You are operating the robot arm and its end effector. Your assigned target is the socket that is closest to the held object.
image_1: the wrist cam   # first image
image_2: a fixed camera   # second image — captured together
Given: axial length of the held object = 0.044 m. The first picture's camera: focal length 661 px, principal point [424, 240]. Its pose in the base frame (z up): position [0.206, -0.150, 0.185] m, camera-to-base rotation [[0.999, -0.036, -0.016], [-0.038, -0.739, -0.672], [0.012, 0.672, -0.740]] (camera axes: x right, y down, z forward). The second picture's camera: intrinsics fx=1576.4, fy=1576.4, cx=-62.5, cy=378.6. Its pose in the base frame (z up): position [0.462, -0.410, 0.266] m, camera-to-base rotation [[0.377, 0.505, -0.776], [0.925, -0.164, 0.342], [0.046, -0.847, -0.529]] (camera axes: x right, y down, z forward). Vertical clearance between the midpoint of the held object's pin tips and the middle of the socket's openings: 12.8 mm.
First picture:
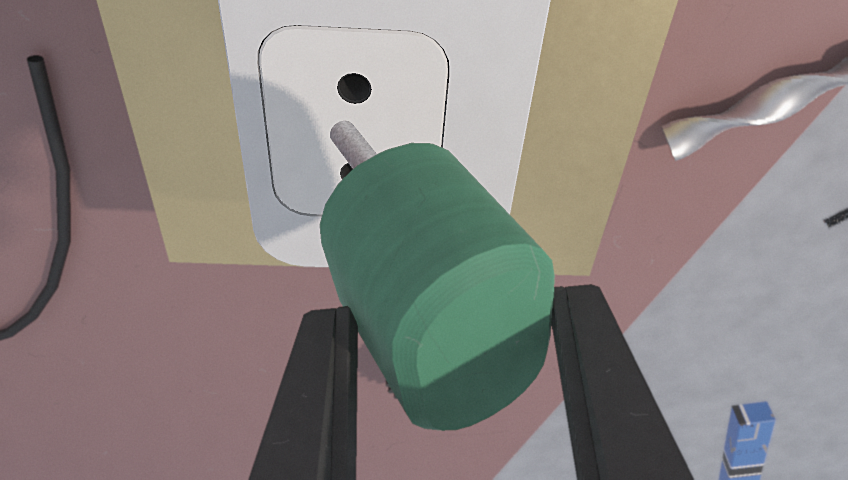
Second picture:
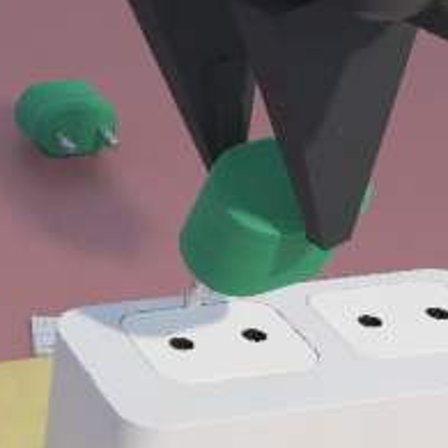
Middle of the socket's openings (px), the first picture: [355, 133]
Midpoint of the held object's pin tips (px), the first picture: [351, 174]
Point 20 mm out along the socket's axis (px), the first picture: [347, 200]
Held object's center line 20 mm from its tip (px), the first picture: [403, 244]
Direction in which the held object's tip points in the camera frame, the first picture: [-0.47, -0.61, 0.63]
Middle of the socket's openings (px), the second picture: [218, 339]
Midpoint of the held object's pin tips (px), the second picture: [226, 292]
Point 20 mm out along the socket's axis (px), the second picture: [230, 264]
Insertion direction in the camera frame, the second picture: [-0.05, 0.85, 0.53]
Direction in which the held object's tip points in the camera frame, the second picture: [-0.18, 0.51, 0.84]
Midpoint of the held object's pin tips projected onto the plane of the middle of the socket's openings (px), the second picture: [218, 339]
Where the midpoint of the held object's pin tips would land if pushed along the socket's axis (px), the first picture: [356, 133]
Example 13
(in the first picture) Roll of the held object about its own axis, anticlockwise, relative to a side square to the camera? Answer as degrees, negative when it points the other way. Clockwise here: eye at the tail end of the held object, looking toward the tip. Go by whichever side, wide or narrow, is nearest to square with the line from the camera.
-17
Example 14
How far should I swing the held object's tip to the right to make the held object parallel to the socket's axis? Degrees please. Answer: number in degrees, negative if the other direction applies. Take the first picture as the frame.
+27
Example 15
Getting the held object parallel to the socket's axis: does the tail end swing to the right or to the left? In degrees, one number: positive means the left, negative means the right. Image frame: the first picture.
+27
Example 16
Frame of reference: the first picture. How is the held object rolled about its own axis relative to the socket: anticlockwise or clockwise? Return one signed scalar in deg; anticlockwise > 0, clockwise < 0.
+10
